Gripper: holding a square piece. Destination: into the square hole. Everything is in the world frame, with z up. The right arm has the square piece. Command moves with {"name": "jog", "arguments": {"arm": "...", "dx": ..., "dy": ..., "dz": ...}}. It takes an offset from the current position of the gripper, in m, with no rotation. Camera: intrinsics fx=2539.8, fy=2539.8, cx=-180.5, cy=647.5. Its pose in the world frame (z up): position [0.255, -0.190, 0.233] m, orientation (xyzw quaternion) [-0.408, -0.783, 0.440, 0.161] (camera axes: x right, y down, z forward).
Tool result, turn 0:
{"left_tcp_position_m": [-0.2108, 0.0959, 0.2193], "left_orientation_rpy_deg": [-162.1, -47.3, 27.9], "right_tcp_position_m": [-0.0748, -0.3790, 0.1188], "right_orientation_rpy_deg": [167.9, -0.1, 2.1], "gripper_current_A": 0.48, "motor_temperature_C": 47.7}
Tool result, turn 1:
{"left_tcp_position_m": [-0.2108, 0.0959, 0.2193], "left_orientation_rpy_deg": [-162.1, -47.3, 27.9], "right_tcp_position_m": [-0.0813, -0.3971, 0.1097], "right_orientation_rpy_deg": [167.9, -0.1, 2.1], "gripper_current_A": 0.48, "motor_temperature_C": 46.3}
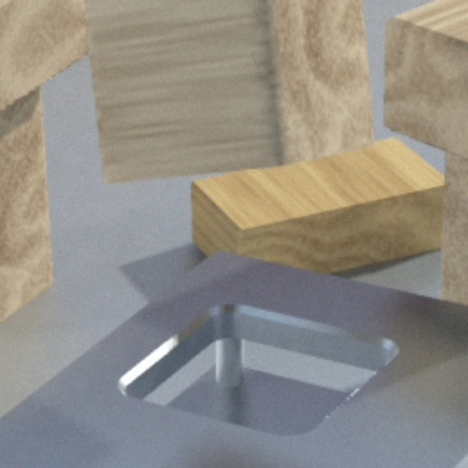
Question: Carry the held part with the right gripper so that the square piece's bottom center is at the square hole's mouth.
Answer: {"name": "jog", "arguments": {"arm": "right", "dx": -0.0011, "dy": 0.0022, "dz": -0.0360}}

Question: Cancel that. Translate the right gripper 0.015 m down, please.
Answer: {"name": "jog", "arguments": {"arm": "right", "dx": 0.0000, "dy": 0.0000, "dz": -0.0150}}

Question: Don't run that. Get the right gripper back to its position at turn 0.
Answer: {"name": "jog", "arguments": {"arm": "right", "dx": 0.0065, "dy": 0.0181, "dz": 0.0091}}
